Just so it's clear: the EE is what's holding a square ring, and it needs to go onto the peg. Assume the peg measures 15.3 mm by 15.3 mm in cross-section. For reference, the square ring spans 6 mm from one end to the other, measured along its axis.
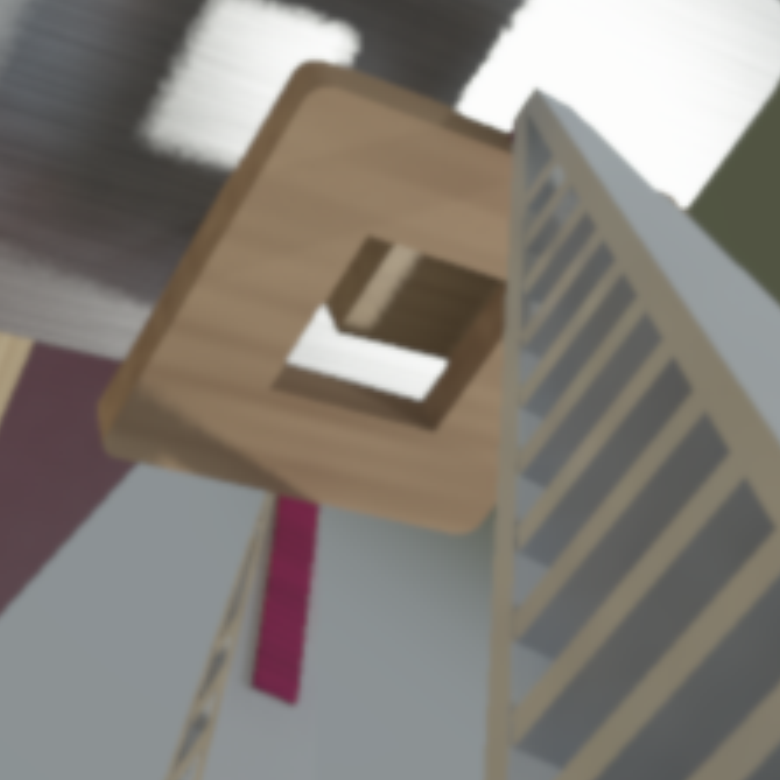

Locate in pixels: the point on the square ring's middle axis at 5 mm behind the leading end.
x=401, y=336
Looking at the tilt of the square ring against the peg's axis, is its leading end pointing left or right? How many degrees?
right, 2 deg
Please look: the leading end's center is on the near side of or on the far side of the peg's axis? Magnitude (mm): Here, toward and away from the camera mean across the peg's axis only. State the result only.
near side, 5.3 mm
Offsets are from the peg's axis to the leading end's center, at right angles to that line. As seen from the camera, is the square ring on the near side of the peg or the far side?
near
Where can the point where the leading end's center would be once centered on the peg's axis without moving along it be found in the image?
x=439, y=320
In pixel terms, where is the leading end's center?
x=389, y=305
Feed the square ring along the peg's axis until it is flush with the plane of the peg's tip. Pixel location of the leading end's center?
x=378, y=282
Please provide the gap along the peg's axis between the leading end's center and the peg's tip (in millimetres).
3.9 mm
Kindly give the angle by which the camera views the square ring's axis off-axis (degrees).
42 deg
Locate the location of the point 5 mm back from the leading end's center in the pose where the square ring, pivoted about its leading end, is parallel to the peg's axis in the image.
x=404, y=336
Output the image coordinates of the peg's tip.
x=428, y=297
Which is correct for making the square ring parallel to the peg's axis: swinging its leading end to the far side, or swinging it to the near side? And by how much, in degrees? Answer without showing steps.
near side, 2 deg
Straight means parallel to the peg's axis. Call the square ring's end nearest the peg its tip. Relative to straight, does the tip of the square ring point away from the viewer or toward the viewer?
away
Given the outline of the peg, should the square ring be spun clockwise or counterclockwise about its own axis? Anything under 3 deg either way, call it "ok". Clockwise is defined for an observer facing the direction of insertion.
ok
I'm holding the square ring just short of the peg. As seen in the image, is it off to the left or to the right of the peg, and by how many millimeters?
To the left, 4.1 mm
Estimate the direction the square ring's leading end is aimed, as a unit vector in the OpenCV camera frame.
[-0.25, -0.62, 0.74]
